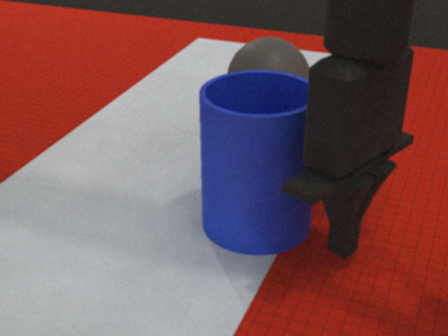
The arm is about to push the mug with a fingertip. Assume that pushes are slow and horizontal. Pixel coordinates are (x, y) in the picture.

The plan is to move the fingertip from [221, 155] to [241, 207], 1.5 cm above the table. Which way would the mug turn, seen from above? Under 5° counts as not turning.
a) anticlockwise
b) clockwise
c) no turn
a
